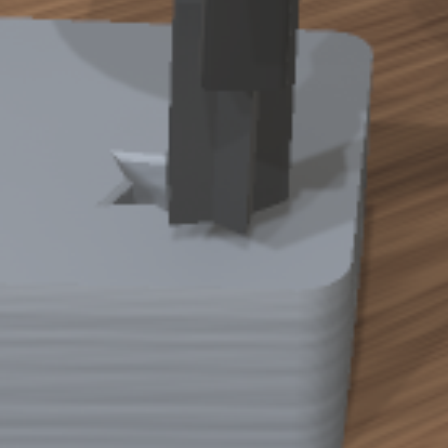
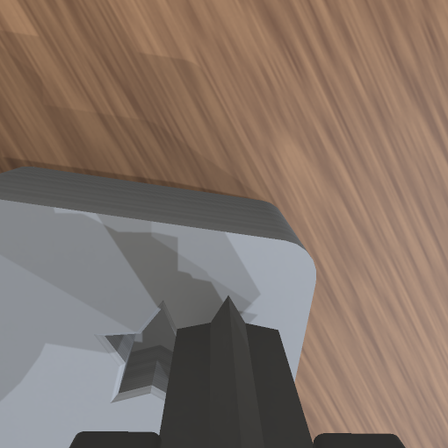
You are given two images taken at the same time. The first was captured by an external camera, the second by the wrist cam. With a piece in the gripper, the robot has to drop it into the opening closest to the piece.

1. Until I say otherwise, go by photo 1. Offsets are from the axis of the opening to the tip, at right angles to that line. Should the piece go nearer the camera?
No
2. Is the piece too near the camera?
Yes
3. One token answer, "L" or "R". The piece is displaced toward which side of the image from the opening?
R
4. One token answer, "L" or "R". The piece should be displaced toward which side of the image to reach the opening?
L
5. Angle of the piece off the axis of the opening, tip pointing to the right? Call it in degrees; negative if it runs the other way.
-1
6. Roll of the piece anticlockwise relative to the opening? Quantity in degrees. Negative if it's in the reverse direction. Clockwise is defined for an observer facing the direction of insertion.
8
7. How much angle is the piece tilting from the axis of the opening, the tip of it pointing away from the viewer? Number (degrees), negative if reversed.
0
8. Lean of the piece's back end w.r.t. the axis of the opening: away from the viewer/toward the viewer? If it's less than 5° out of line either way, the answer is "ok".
ok
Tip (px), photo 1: (221, 202)
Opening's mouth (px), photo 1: (174, 179)
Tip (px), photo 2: (227, 344)
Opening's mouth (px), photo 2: (154, 361)
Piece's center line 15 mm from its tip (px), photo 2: (231, 404)
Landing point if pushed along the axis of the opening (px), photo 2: (226, 331)
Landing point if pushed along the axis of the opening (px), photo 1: (221, 228)
